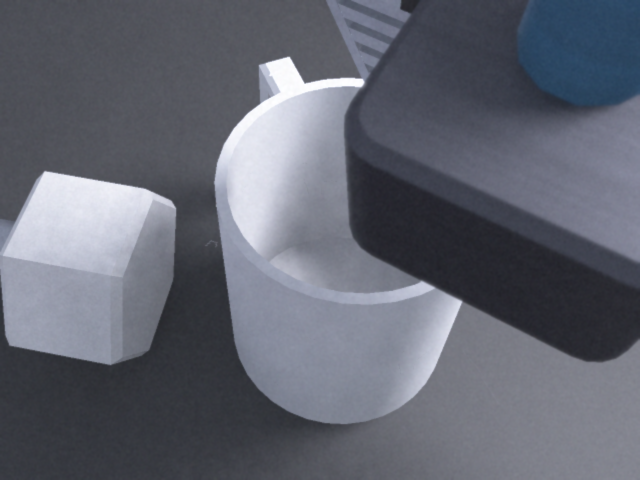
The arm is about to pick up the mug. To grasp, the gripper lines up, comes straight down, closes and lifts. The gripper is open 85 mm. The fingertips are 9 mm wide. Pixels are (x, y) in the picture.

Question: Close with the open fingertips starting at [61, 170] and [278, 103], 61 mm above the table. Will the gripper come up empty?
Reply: Yes.
